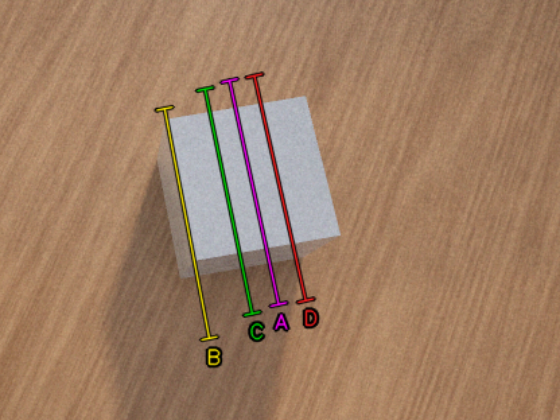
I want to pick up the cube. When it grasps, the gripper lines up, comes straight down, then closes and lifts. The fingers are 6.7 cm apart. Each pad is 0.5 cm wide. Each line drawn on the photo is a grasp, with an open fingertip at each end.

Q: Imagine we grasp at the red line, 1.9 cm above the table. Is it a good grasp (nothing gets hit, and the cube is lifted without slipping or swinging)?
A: Yes.
